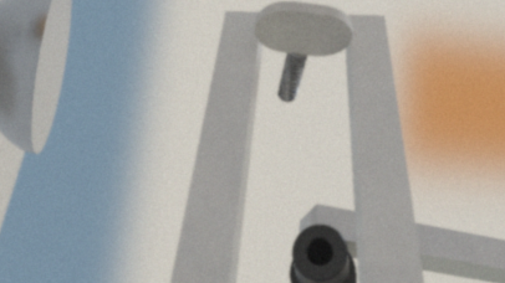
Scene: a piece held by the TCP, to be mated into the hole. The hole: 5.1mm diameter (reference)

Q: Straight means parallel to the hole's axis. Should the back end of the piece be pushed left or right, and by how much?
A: Left, 13°
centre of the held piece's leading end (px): [286, 94]
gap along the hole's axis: 16.6 mm
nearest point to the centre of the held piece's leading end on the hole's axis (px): [314, 216]
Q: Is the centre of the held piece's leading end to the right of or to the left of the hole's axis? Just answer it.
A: left
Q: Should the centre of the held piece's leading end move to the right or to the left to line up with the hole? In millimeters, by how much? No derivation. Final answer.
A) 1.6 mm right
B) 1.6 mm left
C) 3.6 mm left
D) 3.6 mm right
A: A
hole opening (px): [319, 251]
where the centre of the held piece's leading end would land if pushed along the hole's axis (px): [293, 135]
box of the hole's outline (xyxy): [306, 237, 332, 264]
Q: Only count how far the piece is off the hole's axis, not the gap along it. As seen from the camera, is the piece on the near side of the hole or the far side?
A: far
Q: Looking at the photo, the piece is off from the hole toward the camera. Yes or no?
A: No
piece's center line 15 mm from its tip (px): [298, 49]
